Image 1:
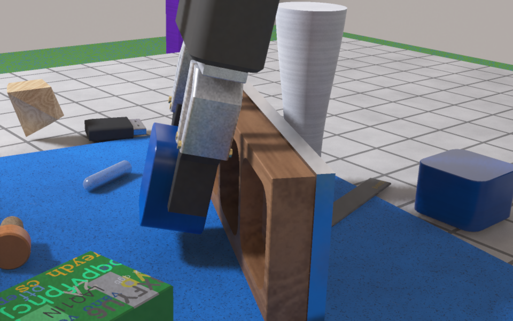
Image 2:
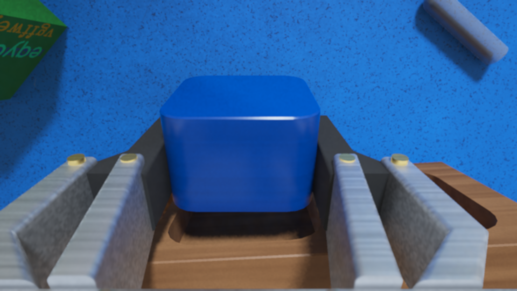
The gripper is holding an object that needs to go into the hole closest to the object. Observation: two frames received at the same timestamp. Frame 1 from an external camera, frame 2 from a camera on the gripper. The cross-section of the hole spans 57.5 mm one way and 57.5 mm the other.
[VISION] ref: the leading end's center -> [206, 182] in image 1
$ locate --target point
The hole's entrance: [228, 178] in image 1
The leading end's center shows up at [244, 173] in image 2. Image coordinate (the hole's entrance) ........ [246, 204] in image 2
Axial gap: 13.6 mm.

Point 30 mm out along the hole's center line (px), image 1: [178, 181]
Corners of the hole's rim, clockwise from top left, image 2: [193, 182], [303, 176], [327, 238], [158, 246]
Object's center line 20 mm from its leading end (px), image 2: [243, 129]
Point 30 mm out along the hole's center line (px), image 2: [240, 136]
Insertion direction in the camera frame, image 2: [0.06, 0.96, 0.27]
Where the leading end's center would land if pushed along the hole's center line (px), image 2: [246, 202]
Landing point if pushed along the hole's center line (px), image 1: [228, 180]
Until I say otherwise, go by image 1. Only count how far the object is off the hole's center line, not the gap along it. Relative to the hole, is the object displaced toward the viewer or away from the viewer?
Away from the viewer
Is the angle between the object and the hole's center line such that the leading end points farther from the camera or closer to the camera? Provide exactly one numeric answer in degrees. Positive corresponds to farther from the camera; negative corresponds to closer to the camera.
0.8
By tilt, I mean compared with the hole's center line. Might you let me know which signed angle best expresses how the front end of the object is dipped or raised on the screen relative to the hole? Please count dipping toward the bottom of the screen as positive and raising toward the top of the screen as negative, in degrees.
+11.8°
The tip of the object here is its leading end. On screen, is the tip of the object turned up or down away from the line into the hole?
down
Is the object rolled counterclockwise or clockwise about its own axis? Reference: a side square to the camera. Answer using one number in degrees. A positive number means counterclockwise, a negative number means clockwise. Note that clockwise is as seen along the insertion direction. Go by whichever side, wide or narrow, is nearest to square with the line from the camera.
-19.8
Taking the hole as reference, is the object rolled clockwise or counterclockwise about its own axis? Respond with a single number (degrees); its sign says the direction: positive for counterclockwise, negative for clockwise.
0.0
